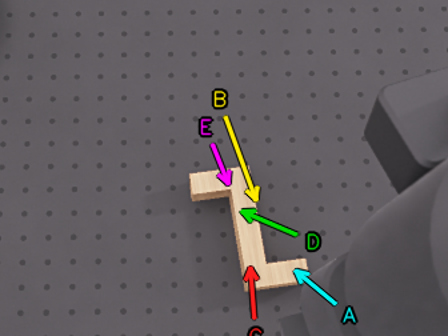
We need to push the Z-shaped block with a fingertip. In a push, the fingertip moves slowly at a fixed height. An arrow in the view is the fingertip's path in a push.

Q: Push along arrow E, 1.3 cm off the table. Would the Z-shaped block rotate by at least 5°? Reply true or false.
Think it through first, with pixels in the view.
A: The push goes from (212, 145) to (228, 183).
In the view, it goes mostly down.
The center of mass is at (246, 228).
The push's line passes through the center of mass.
Pushing down, through the center of mass, slides it with almost no turn.
Answer: false
